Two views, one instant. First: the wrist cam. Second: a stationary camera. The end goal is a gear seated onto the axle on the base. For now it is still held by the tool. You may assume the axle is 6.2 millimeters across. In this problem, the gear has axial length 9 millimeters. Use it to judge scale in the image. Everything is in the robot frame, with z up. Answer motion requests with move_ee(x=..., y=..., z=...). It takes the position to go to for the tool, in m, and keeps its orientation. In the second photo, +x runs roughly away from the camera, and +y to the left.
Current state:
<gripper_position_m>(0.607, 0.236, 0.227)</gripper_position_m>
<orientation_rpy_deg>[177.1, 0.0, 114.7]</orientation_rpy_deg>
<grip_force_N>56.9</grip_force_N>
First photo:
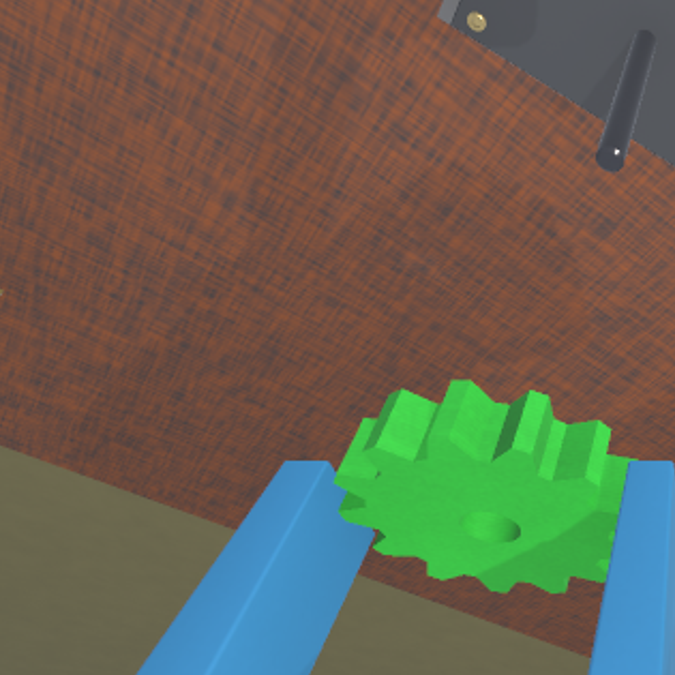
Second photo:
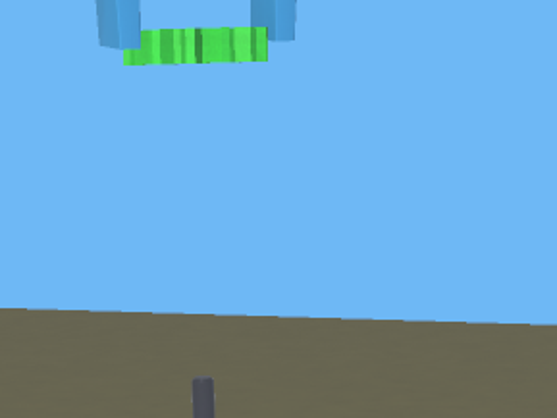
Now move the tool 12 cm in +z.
move_ee(x=0.607, y=0.236, z=0.347)
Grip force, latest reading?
56.9 N
